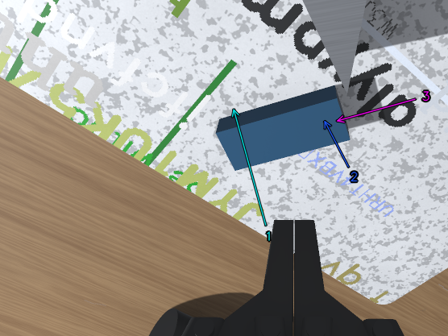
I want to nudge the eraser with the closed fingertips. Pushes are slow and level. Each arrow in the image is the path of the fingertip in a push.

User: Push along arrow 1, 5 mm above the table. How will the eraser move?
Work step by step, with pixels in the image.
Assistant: The push goes from [265, 225] to [233, 109].
In the image, it goes mostly up.
The center of mass is at [283, 129].
The push's line passes left of the center of mass.
Pushing up, left of the center of mass, turns it clockwise.
Answer: It slides, and turns clockwise by about 55° (seen from above).
